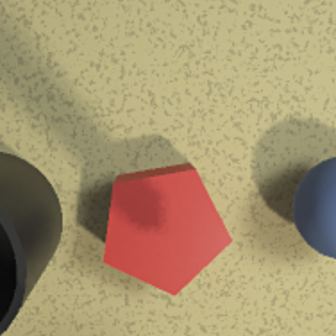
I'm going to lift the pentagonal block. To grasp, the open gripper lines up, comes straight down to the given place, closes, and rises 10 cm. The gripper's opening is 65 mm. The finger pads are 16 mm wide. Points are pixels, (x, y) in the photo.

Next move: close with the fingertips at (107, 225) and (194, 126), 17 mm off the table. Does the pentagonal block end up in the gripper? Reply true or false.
false
